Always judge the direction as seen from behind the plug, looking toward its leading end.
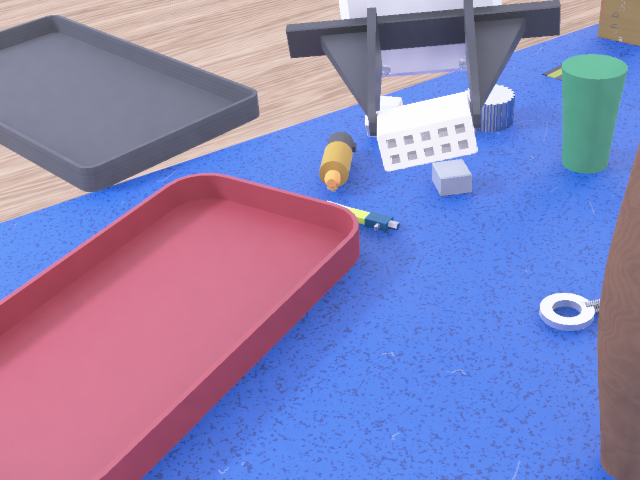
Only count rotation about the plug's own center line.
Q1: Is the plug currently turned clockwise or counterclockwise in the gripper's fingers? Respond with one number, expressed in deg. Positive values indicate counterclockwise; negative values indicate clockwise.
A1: -8
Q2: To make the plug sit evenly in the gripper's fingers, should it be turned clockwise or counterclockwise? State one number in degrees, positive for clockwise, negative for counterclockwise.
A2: -8
